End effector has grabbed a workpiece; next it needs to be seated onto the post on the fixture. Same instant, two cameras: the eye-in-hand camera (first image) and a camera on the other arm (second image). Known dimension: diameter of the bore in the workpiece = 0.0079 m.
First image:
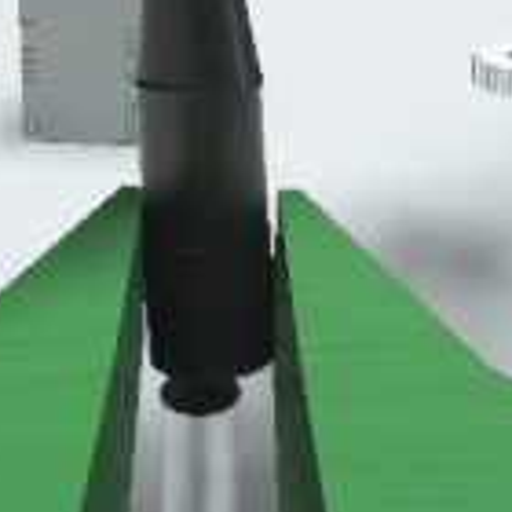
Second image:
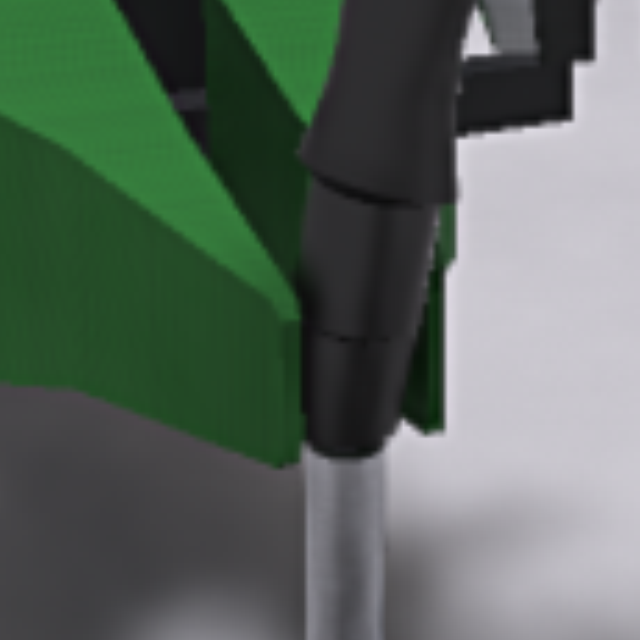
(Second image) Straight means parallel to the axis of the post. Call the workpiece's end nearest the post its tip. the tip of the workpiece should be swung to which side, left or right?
right

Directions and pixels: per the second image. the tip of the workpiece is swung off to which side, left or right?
left

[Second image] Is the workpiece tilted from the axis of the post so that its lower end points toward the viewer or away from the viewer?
Away

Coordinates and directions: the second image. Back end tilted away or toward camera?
toward

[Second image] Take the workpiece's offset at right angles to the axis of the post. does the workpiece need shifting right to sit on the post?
yes

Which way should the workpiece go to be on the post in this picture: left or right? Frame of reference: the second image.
right

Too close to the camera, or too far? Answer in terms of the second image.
Too close.

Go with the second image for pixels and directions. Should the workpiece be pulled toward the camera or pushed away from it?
pushed

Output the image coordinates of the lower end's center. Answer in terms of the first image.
(214, 356)

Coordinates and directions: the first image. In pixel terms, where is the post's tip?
(200, 391)

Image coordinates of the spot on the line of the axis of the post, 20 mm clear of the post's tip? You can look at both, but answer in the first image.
(200, 186)

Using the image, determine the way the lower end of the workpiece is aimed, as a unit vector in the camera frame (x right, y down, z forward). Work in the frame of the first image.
[0.05, 0.99, 0.12]

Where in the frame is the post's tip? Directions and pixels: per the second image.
(348, 440)

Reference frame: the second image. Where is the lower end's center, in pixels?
(337, 414)

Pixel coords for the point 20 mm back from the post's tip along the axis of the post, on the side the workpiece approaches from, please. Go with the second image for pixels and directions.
(351, 240)

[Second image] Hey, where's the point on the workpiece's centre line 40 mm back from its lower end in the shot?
(403, 19)

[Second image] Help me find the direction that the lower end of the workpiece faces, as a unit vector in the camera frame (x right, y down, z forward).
[-0.19, 0.91, 0.38]

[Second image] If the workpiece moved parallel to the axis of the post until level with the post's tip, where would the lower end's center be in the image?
(337, 446)

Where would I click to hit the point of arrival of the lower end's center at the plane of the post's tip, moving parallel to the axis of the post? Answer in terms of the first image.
(214, 388)
